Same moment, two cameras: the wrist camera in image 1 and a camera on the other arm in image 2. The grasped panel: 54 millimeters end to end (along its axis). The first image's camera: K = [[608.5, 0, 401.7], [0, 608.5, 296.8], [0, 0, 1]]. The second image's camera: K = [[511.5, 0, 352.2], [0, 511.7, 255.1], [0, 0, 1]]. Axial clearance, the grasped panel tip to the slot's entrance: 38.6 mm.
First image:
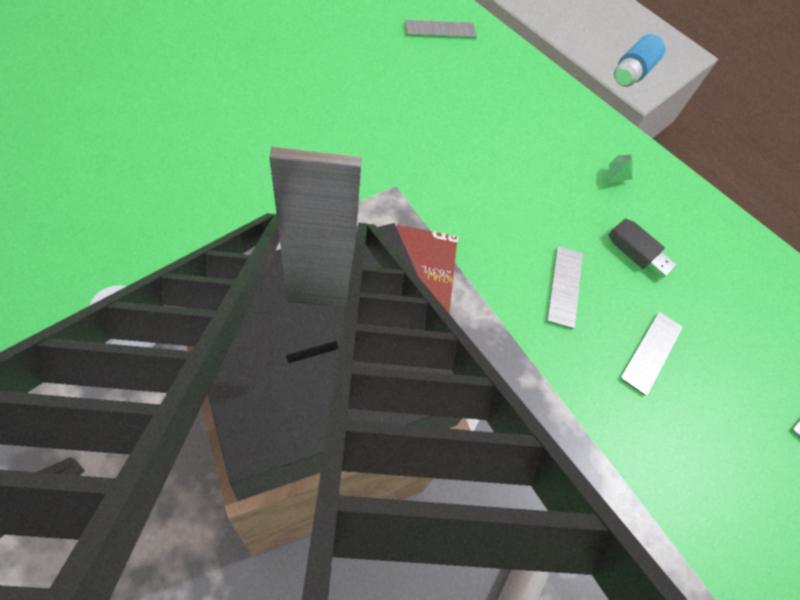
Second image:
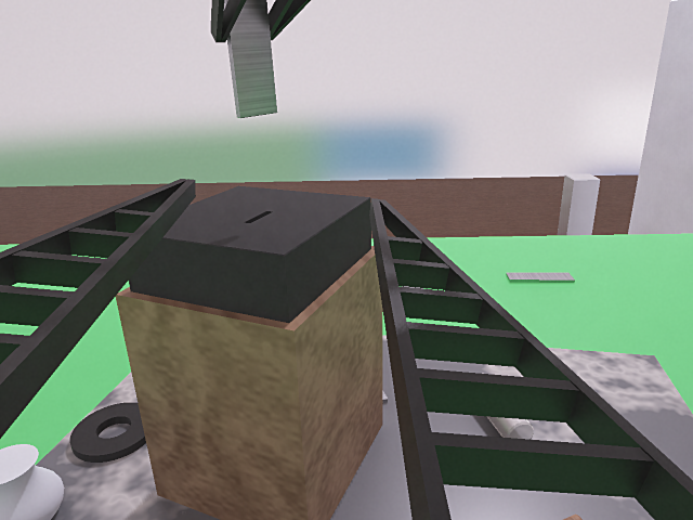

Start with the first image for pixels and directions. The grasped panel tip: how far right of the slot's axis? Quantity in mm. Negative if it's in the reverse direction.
+1.4

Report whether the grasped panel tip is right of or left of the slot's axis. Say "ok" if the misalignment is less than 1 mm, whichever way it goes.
Right

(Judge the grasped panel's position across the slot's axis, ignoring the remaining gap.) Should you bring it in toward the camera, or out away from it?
Out away from it

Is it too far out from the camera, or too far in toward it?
Too far in toward the camera, 3.0 mm.

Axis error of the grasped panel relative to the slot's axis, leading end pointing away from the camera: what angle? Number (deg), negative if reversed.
+0.7

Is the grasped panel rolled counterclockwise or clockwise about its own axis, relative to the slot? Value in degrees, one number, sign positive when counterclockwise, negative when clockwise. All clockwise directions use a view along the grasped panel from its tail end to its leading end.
-24.0
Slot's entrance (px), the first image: [312, 351]
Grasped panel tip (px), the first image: [320, 301]
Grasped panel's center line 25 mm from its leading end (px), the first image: [318, 247]
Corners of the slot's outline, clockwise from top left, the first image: [285, 355], [336, 340], [339, 349], [288, 363]
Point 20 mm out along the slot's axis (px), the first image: [313, 323]
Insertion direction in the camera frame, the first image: [-0.14, 0.48, 0.87]
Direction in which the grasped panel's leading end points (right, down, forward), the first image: [-0.11, 0.47, 0.88]
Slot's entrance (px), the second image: [258, 217]
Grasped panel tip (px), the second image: [257, 115]
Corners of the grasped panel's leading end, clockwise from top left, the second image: [236, 117], [273, 112], [277, 112], [240, 118]
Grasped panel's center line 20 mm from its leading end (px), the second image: [251, 56]
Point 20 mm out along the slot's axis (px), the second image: [254, 166]
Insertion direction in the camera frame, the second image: [0.02, 0.93, 0.36]
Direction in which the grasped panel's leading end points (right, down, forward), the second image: [0.04, 0.92, 0.39]
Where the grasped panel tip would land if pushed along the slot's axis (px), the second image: [266, 217]
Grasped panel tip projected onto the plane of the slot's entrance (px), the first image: [317, 361]

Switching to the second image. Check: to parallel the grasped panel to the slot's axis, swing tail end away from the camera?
Yes

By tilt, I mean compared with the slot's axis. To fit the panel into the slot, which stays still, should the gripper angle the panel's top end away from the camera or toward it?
Angle the top end 1.8 degrees away from the camera.

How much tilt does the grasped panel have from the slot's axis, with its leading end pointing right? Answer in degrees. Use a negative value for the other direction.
+1.3

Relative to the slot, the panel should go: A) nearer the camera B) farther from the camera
B

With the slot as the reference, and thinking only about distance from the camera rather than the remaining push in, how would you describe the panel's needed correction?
Further from the camera
